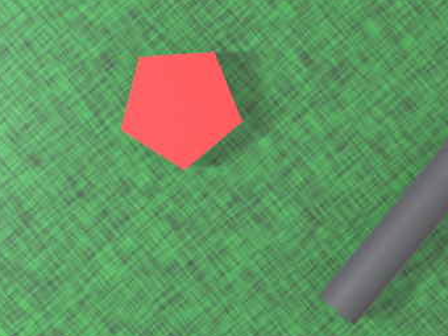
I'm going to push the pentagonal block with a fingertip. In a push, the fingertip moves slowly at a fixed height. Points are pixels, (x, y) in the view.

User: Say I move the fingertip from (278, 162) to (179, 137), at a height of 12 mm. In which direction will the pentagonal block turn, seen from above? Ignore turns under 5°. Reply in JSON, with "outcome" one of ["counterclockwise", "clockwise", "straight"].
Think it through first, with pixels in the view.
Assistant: In the view, it goes mostly left.
The center of mass is at (179, 105).
The push's line passes below the center of mass.
Pushing left, below the center of mass, turns it clockwise.
Answer: {"outcome": "clockwise"}
